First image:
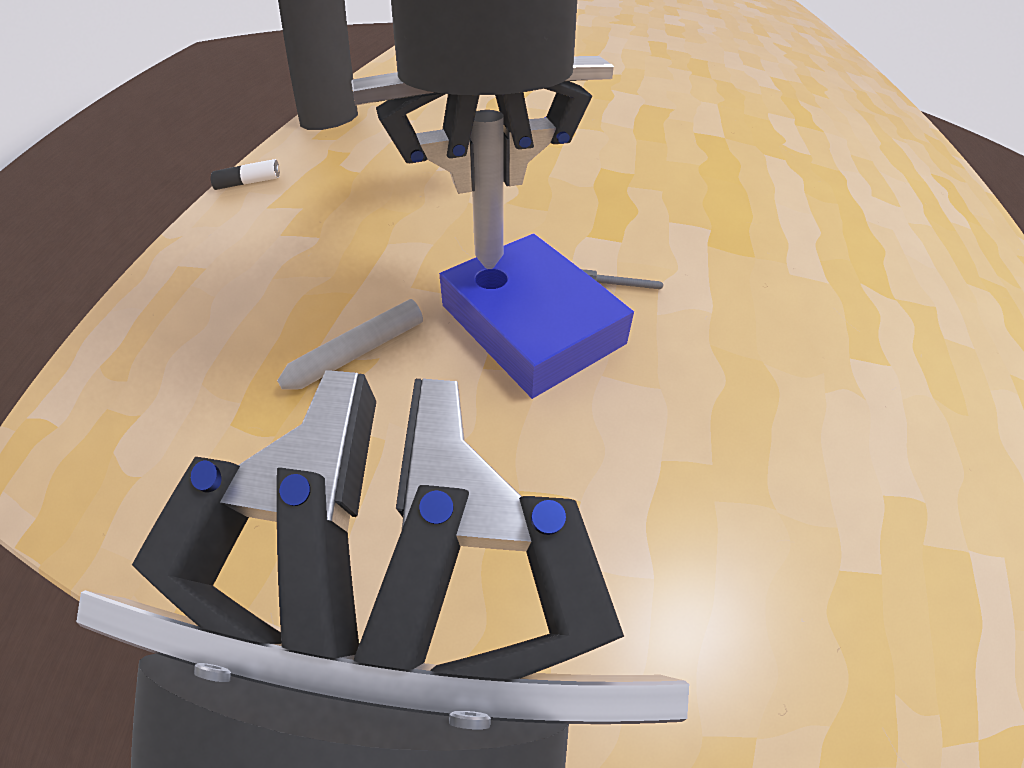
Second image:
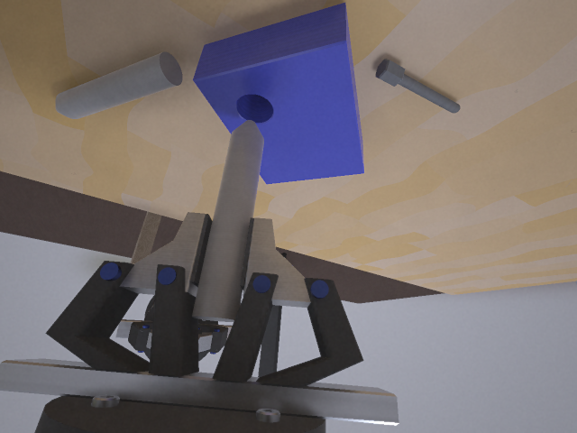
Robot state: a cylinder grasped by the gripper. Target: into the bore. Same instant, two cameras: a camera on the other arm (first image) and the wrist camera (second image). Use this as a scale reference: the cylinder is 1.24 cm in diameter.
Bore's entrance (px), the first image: (491, 278)
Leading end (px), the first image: (489, 266)
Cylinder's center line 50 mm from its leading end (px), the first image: (487, 164)
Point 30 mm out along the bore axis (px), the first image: (490, 222)
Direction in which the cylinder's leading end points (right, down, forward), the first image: [0.00, 0.65, 0.76]
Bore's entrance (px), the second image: (254, 110)
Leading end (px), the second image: (250, 124)
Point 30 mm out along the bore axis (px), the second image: (243, 173)
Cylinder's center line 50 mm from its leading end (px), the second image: (228, 247)
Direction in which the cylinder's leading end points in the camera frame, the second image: [0.08, -0.90, 0.43]
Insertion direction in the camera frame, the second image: [0.08, -0.90, 0.43]
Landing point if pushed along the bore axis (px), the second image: (252, 110)
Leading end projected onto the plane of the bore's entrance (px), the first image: (489, 278)
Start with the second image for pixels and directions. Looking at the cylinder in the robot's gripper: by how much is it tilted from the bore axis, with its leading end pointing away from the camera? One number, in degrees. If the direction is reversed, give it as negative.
0
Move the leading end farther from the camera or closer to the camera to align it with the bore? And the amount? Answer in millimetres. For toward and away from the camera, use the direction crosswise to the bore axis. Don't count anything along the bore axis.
Closer, 0.4 mm
